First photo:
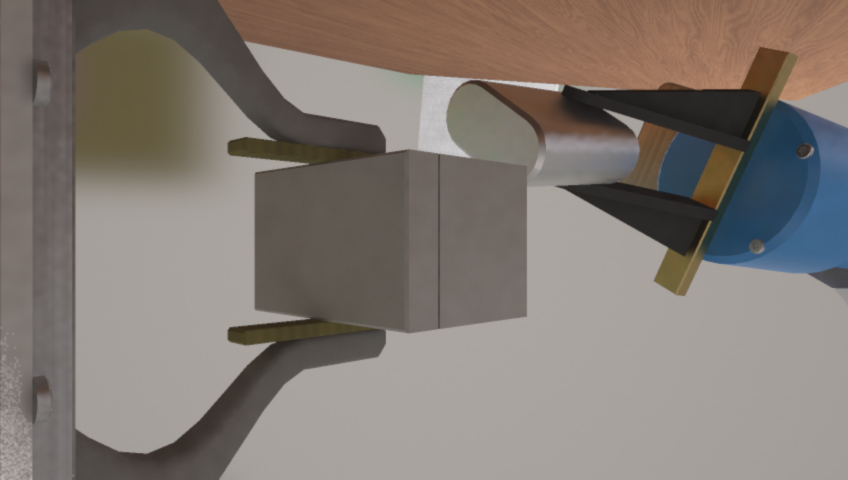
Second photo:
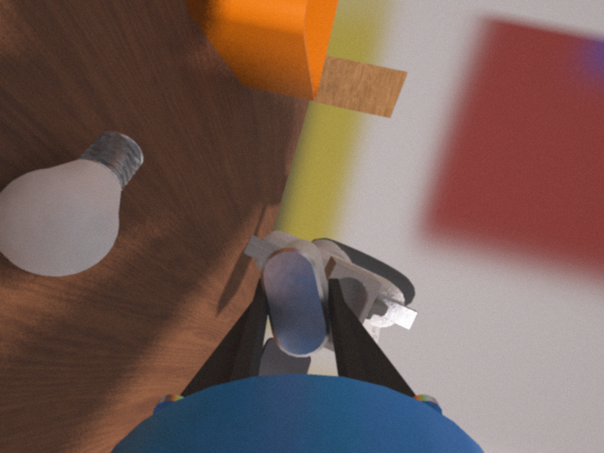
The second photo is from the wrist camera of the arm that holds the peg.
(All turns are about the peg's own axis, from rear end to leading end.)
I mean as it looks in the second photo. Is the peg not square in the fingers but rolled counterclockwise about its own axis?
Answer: Yes

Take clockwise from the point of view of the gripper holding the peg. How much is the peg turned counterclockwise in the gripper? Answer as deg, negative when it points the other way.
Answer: 13

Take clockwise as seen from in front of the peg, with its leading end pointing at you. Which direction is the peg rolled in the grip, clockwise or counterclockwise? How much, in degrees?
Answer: Clockwise, 13°
